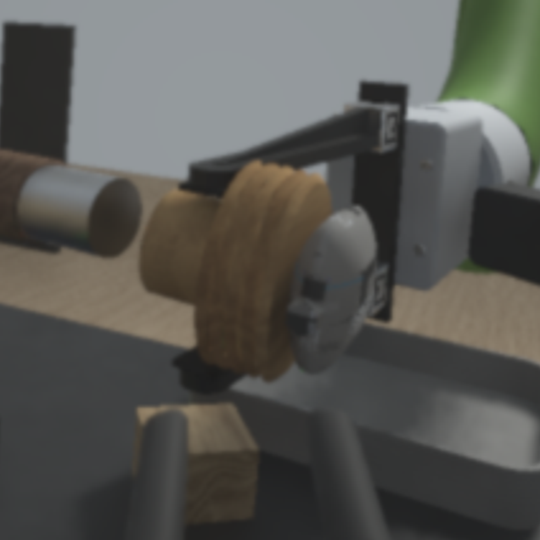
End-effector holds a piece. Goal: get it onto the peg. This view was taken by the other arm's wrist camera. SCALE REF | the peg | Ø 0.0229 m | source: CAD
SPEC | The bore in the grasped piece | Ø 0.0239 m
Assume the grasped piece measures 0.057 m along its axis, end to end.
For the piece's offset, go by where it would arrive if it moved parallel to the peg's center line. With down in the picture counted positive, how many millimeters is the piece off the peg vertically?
3 mm

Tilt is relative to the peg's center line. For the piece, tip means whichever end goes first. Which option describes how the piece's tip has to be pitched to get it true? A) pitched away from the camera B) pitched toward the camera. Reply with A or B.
A

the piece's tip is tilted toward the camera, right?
yes

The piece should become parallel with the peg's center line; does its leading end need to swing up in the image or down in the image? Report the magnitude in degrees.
Down, 1°

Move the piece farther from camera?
No

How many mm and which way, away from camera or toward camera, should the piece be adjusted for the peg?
11 mm toward the camera.
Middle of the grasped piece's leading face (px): (165, 241)
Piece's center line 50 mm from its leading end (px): (337, 286)
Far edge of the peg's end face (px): (140, 224)
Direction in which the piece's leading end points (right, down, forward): [-0.91, -0.17, 0.38]
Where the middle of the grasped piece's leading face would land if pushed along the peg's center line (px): (136, 234)
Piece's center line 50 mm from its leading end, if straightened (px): (327, 280)
